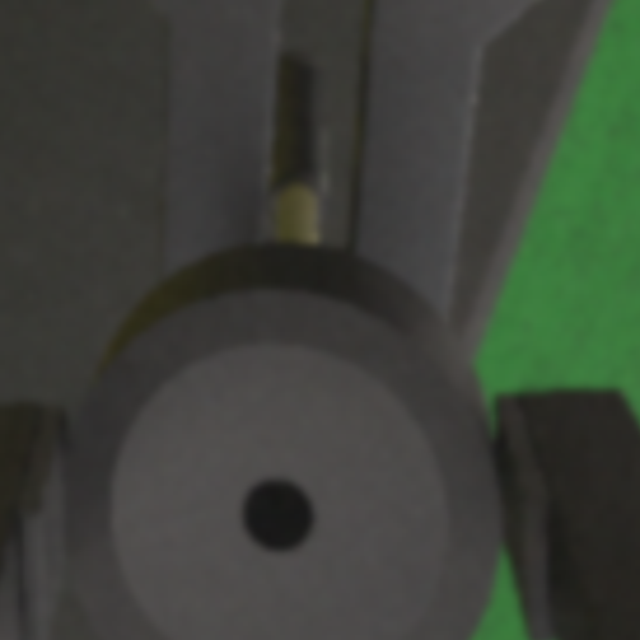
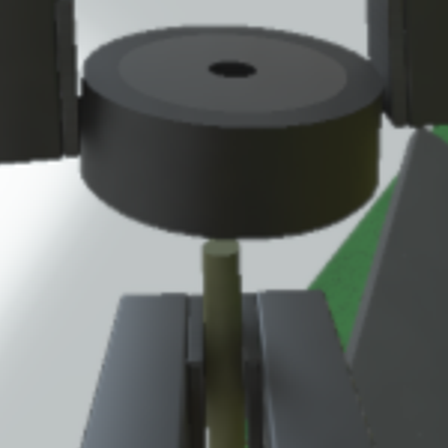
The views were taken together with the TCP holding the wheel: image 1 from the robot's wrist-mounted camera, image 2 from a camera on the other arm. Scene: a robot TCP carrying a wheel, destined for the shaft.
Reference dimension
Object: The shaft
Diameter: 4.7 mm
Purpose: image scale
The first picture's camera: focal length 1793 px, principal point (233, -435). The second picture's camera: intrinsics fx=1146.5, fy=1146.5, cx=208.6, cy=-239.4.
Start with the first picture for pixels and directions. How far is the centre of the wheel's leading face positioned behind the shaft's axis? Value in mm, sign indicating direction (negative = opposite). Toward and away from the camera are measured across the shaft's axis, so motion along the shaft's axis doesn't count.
-5.3

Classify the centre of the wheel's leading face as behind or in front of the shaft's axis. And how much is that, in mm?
in front, 5.3 mm

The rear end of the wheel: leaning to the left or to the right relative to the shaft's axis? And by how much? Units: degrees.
left, 4°

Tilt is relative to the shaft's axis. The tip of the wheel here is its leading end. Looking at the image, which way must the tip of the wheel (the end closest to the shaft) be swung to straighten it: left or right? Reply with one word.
left
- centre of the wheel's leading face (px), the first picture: (288, 444)
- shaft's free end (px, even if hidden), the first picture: (297, 444)
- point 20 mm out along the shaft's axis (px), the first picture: (297, 563)
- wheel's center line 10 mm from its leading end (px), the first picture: (280, 502)
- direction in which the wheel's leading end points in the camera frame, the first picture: [0.10, 0.03, 0.99]
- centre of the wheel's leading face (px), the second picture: (228, 171)
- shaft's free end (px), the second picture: (221, 246)
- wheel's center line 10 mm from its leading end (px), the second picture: (231, 87)
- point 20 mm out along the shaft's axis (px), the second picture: (216, 83)
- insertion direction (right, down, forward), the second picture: [0.03, 1.00, 0.06]
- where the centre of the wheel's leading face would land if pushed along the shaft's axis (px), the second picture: (231, 267)
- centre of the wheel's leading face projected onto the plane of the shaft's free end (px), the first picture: (289, 385)
